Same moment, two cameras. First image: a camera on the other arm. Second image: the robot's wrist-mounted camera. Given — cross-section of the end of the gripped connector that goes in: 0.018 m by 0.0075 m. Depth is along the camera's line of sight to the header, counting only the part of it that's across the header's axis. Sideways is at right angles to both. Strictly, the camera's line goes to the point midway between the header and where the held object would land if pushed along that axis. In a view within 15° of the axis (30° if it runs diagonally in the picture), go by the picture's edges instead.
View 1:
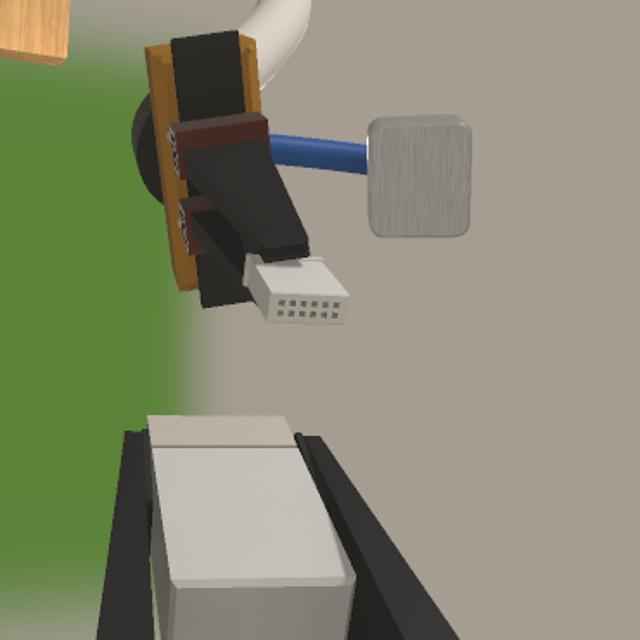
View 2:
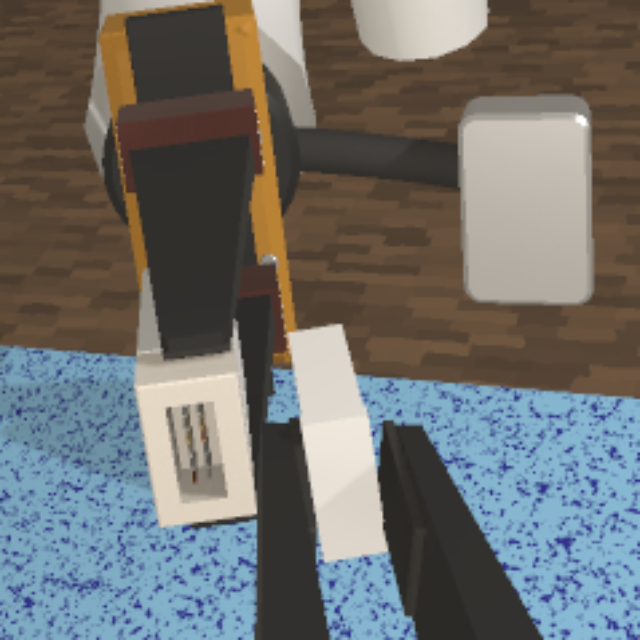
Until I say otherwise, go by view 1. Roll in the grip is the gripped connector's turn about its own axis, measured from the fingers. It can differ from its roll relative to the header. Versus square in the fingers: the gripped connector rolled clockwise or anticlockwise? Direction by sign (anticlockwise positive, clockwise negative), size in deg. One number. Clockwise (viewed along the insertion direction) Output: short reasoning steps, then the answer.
Across its leading end, its midline runs from (269, 307) to (347, 310)
Square in the fingers, that would run from (268, 315) to (347, 303)
So it's rolled about 12° anticlockwise
Final answer: 12
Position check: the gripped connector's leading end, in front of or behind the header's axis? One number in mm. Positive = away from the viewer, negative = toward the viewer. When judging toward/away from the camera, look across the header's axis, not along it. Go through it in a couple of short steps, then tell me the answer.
View 1: leading end at (308, 309), header at (212, 451)
View 2: leading end at (323, 384), header at (197, 453)
Let g be the gap along the axis, d the offset away from view 1's camera, and s the offset to the right in view 1
s ≈ 30.7 mm
In view 1 it looks 24.0 mm out along the axis: 0.57 g - 0.81 d + 0.13 s = 24.0
In view 2 it looks 17.7 mm across the axis (right is positive): -0.94 d + 0.34 s = 17.7
Solving: g = 24.1 mm, d = -7.7 mm
Final answer: -7.7
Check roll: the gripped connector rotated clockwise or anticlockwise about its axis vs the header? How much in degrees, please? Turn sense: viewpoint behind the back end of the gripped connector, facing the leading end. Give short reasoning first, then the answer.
Across its leading end, its midline runs from (269, 307) to (347, 310)
Matched to the header, that would run from (268, 308) to (347, 309)
So it's rolled about 2° anticlockwise
Final answer: Anticlockwise, 2 deg
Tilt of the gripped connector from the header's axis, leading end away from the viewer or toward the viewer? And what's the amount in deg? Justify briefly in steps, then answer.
Leading end at (308, 309)
20 mm back along its center line: (286, 276)
If it were straight, that would be at (286, 276)
The difference has a component of 0.0 px away from the viewer
At about 3.68 px/mm, that's 0.0 / 3.68 = 0.0 mm
Its back end leans asin(0.0 / 20) = 0° that way
Final answer: 0 deg
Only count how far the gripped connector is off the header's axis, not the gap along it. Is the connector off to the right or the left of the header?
It's off to the right.
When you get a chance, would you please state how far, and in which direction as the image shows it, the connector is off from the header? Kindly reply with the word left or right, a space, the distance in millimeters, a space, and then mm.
right 30.7 mm
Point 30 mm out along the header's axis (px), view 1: (192, 378)
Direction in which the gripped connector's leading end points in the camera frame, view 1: [0.07, 0.30, -0.95]
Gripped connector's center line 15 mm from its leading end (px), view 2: (336, 445)
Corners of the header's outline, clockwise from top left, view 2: (165, 408), (213, 401), (228, 497), (181, 504)
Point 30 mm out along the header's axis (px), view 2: (199, 576)
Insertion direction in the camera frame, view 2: [-0.05, -0.30, 0.95]
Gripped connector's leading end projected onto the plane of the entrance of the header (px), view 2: (306, 305)
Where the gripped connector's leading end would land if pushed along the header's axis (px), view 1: (341, 358)
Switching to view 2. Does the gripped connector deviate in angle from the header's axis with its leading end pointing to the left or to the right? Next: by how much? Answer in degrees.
0 deg
